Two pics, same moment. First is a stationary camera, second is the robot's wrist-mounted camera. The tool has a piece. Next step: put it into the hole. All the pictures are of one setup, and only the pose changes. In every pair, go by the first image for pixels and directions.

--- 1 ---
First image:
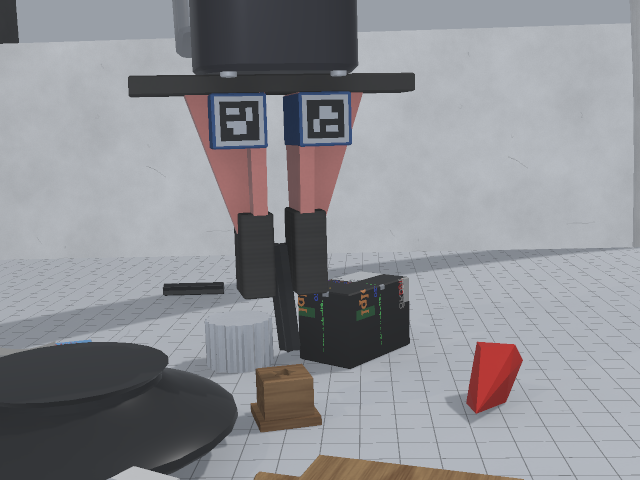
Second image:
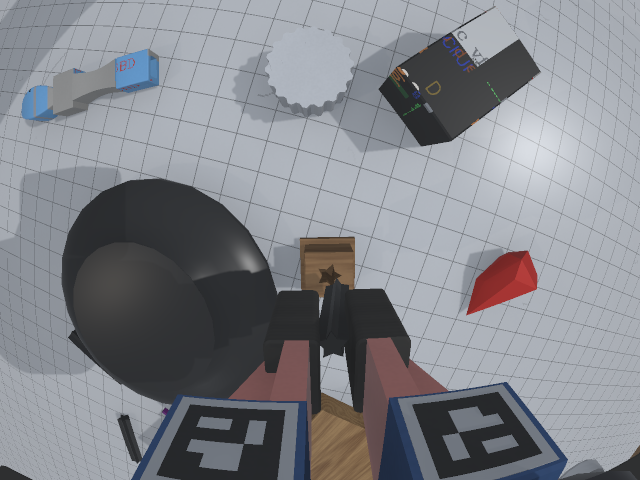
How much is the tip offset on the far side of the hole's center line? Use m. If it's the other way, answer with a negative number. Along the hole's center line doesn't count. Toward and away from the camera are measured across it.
-0.0013
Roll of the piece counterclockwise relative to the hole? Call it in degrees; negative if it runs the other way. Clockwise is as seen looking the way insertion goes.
22.3
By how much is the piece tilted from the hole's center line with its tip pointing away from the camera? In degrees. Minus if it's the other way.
1.0
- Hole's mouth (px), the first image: (283, 372)
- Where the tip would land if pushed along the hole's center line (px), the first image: (291, 373)

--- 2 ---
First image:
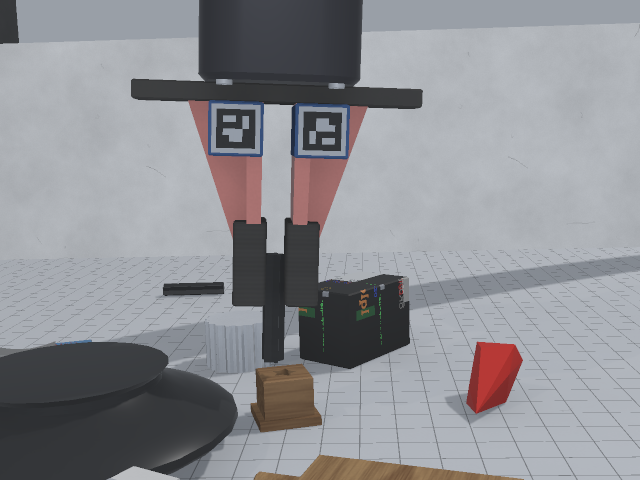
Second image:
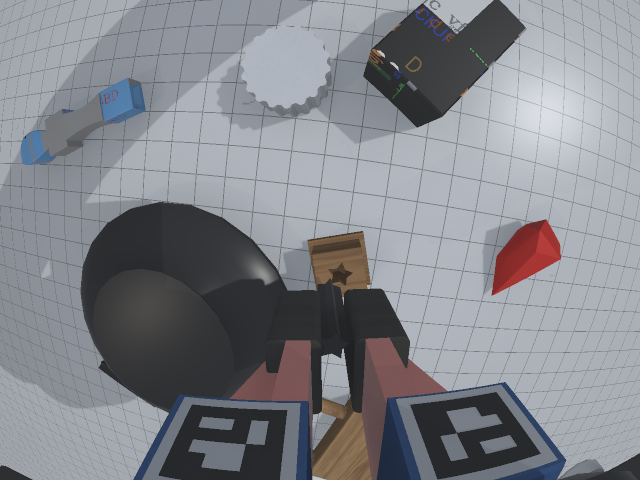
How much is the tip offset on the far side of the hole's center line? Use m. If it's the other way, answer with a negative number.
-0.0032
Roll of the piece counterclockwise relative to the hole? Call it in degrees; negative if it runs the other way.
-1.0
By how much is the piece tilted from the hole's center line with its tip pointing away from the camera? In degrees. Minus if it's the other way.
-0.6
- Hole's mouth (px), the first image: (283, 372)
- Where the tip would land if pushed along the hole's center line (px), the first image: (272, 375)

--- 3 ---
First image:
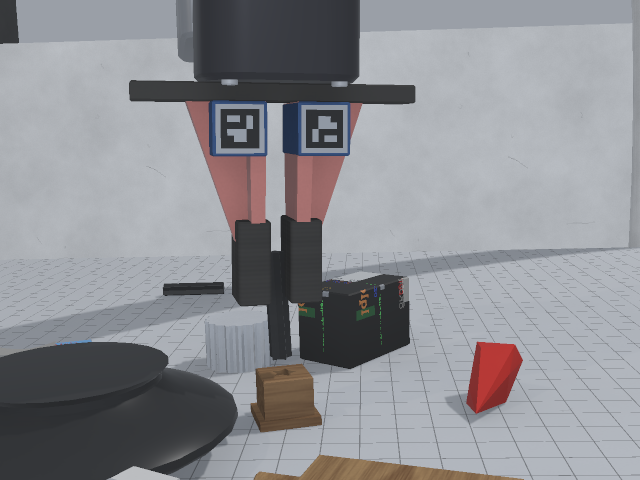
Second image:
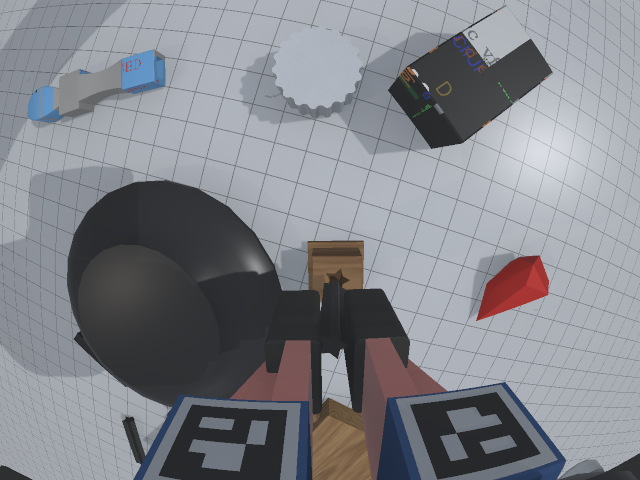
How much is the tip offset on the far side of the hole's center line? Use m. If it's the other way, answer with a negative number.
-0.0014
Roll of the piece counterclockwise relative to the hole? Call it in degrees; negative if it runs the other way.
0.0
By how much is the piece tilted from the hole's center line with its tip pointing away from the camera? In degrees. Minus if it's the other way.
0.3
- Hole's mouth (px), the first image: (283, 372)
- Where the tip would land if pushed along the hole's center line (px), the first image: (281, 373)

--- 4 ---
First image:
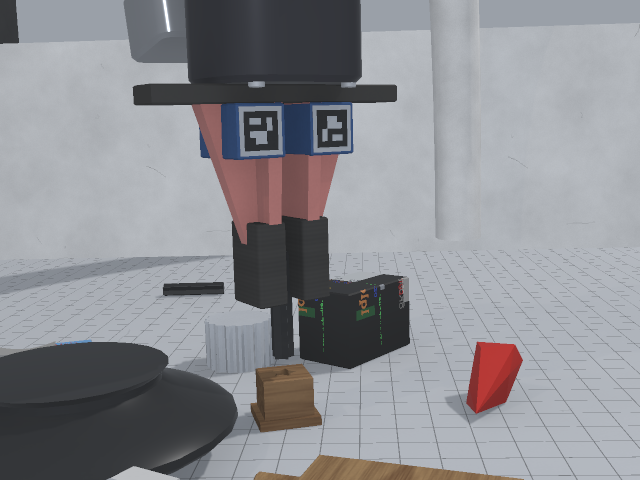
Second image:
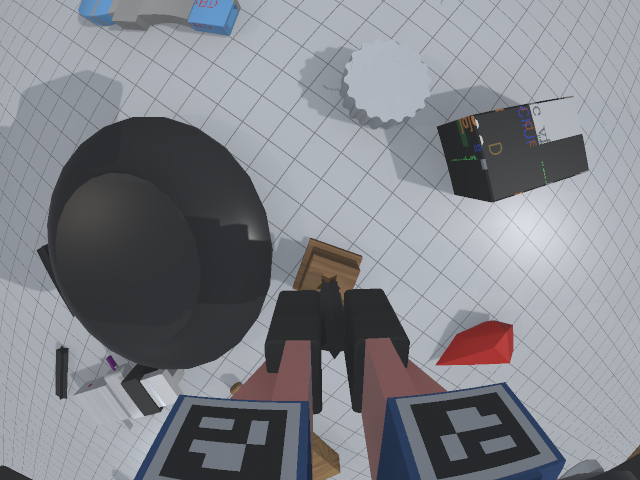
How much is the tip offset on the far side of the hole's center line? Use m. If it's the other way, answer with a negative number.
0.0002
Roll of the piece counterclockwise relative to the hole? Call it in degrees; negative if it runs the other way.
0.0
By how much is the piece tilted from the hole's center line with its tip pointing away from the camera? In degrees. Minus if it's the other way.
0.0
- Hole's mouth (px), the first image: (283, 372)
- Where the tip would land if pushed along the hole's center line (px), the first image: (283, 372)

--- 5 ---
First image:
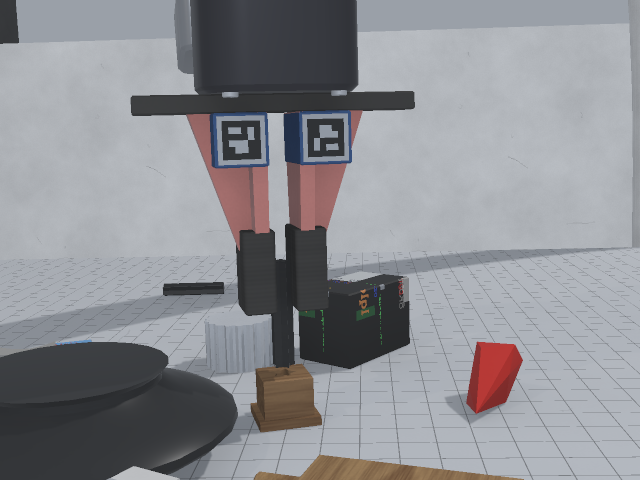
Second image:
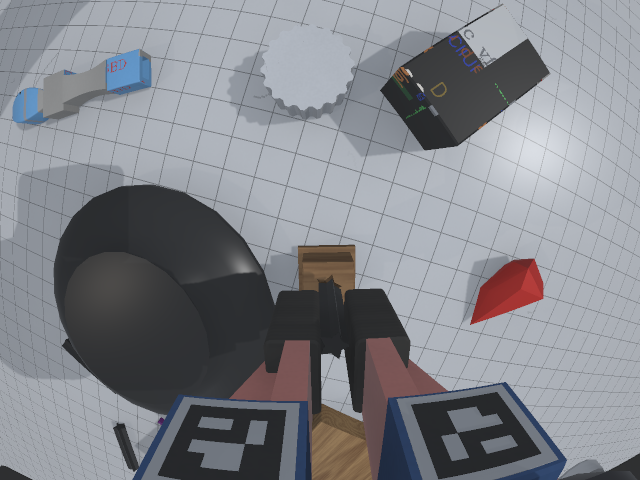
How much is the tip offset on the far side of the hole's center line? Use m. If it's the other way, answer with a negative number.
0.0000
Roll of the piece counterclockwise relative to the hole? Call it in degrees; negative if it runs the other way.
0.0
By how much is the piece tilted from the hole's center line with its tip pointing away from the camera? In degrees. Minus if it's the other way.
0.0
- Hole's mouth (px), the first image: (283, 372)
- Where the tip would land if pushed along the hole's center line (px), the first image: (283, 372)

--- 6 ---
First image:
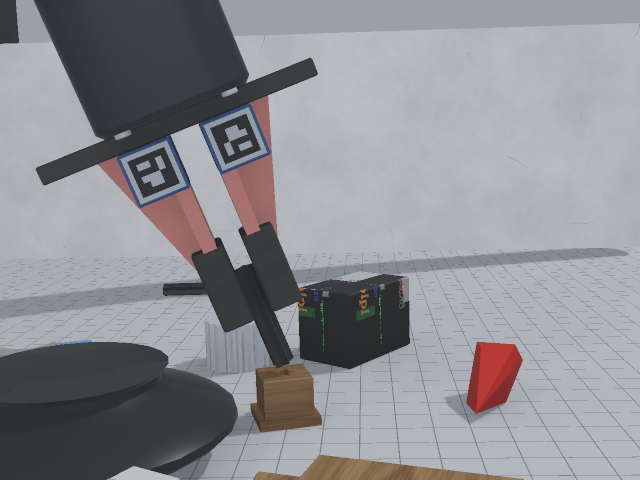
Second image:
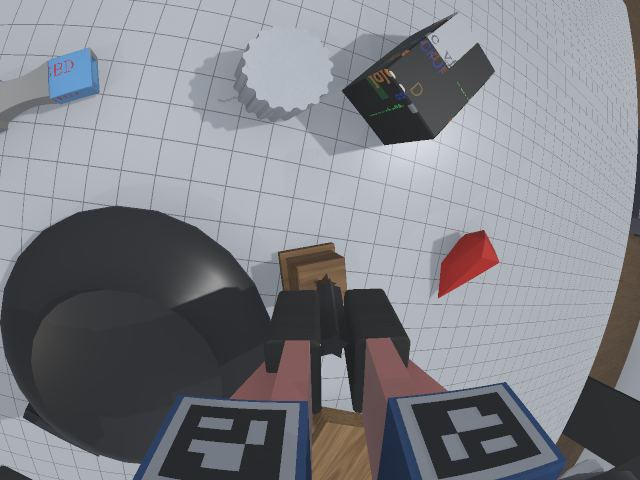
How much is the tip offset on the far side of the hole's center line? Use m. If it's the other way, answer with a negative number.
0.0000
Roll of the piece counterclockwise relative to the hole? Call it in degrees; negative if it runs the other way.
4.5
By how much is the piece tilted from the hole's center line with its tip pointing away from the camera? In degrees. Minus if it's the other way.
3.5
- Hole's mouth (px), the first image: (283, 372)
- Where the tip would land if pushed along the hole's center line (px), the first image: (284, 372)
